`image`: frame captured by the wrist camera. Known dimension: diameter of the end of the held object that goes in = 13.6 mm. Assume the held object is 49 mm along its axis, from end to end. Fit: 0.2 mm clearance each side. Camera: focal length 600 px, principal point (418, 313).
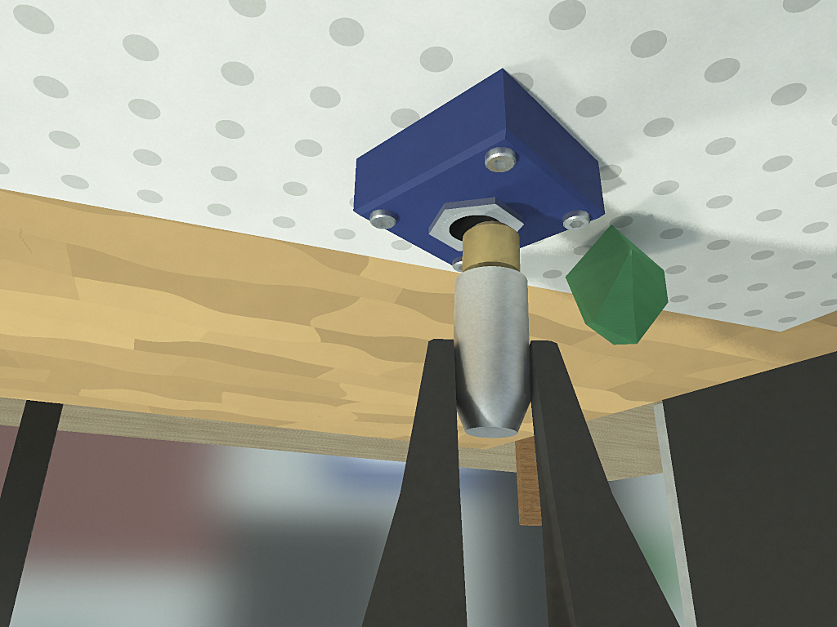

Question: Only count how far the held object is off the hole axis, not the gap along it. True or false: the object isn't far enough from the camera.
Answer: True
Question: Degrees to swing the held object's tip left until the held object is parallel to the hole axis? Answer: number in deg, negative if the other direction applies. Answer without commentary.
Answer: 2
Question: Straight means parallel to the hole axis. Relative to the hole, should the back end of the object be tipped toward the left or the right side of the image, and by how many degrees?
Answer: Toward the right side, 2 degrees
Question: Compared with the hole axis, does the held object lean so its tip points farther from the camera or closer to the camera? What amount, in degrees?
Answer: farther, 1°
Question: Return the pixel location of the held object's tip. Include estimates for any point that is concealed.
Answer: (491, 231)
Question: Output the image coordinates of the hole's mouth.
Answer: (475, 229)
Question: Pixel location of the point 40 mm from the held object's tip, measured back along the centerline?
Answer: (491, 390)
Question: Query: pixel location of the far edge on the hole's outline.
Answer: (476, 242)
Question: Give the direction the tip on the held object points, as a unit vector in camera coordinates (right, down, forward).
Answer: [0.05, -0.92, 0.39]
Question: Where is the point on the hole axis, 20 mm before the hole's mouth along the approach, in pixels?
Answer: (478, 299)
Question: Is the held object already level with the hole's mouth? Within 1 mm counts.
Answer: no
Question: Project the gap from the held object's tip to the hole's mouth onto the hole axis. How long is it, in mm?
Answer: 6 mm
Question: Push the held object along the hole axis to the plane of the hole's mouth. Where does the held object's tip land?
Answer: (490, 210)
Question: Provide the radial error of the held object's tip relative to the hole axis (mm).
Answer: 9 mm
